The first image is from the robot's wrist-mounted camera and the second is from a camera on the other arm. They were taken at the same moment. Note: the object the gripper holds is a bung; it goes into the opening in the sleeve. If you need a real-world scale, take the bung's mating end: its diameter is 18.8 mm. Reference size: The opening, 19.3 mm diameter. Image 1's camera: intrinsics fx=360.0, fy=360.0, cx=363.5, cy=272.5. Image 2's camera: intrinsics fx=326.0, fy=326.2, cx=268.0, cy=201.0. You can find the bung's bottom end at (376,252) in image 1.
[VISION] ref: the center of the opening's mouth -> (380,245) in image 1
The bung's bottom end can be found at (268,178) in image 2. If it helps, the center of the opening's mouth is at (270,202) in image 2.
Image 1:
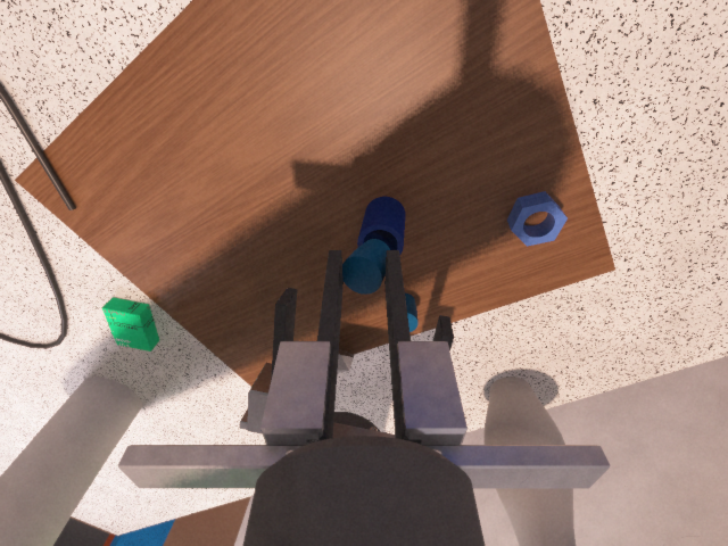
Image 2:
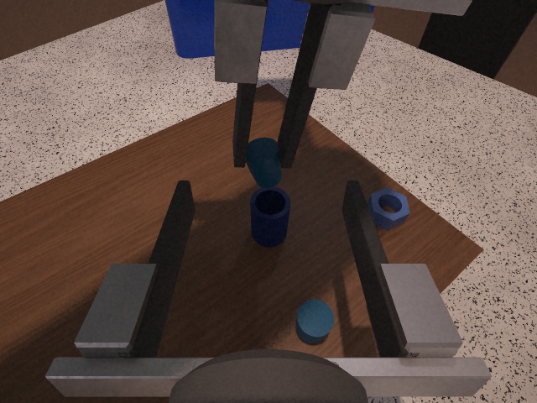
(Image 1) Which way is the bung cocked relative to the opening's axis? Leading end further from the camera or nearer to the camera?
further

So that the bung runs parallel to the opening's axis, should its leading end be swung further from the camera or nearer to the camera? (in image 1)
nearer

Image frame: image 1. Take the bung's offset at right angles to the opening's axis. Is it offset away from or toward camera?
Toward

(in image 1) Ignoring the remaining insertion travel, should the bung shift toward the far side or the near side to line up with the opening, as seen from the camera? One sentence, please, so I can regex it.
It should shift toward the far side.
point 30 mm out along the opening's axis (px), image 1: (374,277)
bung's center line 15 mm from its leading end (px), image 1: (366,267)
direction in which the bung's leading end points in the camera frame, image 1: [0.33, -0.50, 0.80]
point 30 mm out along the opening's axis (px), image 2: (271,170)
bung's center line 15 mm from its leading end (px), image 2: (263,160)
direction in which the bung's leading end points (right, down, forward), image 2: [0.20, 0.63, 0.75]
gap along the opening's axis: 16.3 mm
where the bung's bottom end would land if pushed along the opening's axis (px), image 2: (268,195)
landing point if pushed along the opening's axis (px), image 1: (379,236)

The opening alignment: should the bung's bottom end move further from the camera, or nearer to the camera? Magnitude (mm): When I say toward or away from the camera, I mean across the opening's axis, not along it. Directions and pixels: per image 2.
5.4 mm nearer

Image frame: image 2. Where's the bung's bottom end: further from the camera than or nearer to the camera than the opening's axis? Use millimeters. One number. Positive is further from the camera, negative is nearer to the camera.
5.4

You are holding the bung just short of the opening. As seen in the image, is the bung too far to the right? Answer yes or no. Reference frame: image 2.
No

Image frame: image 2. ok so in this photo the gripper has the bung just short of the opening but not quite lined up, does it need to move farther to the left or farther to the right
farther to the right
